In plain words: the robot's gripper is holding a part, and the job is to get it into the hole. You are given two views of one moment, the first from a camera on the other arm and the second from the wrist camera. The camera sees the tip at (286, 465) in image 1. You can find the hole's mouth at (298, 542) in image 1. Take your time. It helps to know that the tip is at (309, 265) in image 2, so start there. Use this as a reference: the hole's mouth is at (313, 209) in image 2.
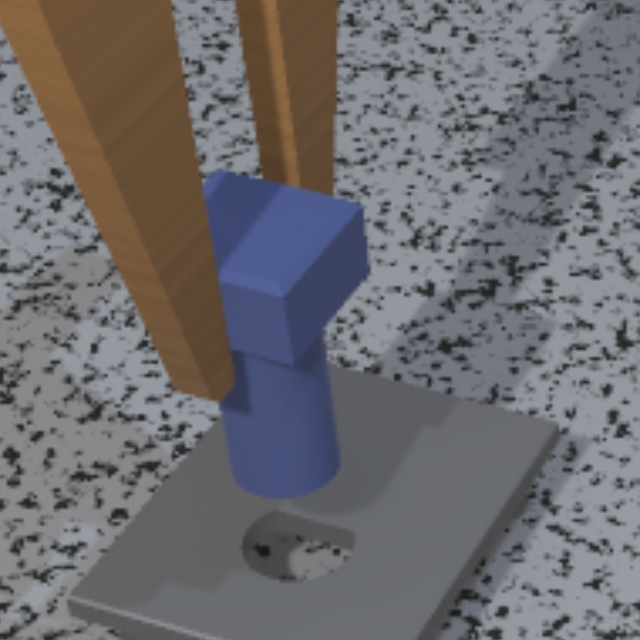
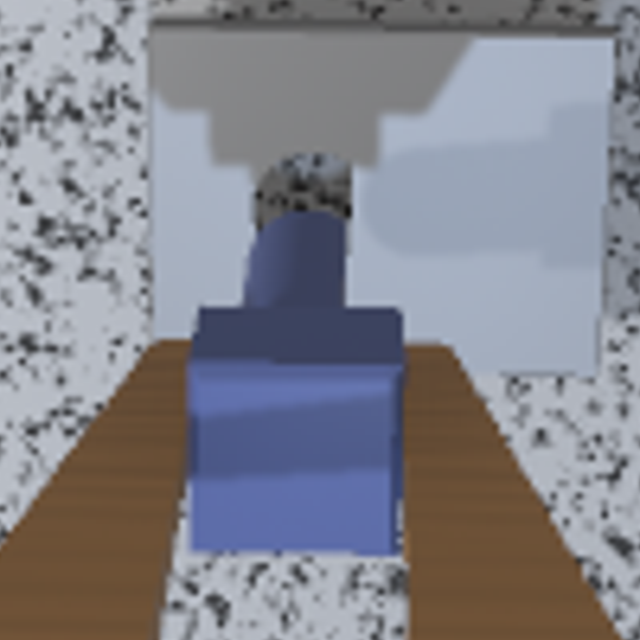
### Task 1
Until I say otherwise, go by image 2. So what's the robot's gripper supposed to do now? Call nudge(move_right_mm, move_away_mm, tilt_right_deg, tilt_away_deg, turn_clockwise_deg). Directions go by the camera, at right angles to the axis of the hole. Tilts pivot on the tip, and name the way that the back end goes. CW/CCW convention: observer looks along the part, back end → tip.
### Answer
nudge(0.0, 0.0, 0, 0, 0)
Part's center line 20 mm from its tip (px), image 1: (265, 333)
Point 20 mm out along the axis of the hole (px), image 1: (278, 419)
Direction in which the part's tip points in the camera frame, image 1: [-0.04, 0.71, 0.70]
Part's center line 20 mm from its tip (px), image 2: (302, 369)
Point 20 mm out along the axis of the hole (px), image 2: (307, 299)
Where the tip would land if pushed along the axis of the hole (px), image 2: (313, 210)
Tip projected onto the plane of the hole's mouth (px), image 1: (298, 542)
